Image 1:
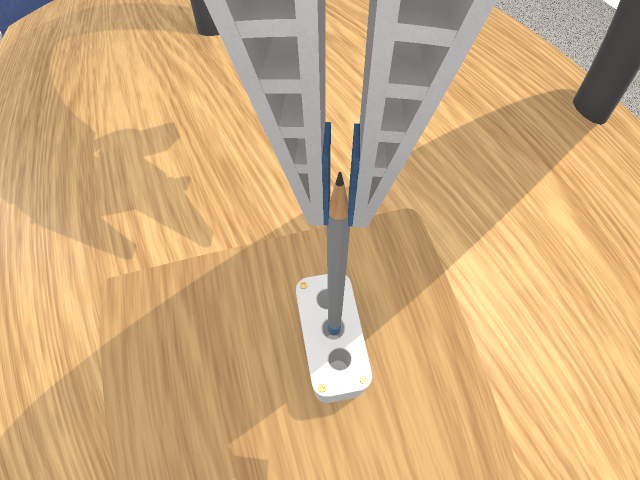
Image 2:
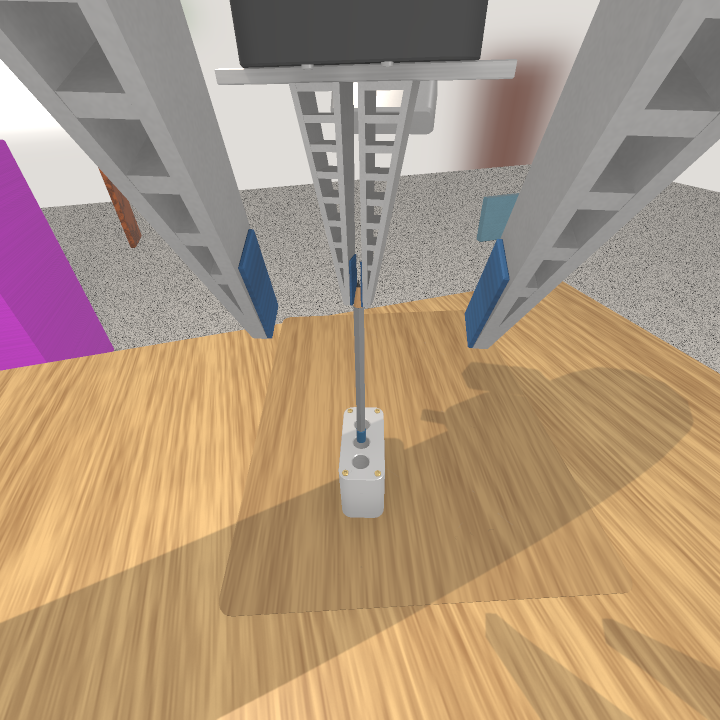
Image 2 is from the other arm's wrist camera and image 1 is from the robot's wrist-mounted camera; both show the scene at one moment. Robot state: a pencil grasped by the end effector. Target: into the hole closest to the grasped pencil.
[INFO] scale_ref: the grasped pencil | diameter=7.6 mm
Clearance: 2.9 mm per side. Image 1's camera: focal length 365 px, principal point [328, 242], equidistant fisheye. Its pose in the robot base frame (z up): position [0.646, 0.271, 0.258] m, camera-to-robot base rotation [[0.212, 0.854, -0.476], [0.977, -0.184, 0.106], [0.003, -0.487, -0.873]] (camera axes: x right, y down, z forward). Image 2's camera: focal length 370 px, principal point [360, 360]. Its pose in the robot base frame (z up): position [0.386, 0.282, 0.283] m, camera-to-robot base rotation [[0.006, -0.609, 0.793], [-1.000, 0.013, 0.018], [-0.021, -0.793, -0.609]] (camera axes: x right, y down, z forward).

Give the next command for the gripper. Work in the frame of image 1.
It's lined up and straight, so slide it straight in.
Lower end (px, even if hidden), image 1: [334, 329]
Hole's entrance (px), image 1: [333, 328]
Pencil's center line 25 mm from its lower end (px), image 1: [334, 317]
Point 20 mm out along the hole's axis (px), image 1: [334, 318]
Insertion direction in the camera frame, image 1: [0.00, 0.49, 0.87]
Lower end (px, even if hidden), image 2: [361, 440]
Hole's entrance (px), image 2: [361, 441]
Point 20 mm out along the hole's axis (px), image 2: [361, 425]
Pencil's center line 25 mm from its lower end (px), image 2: [360, 419]
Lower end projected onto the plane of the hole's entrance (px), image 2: [361, 440]
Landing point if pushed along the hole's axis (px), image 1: [334, 330]
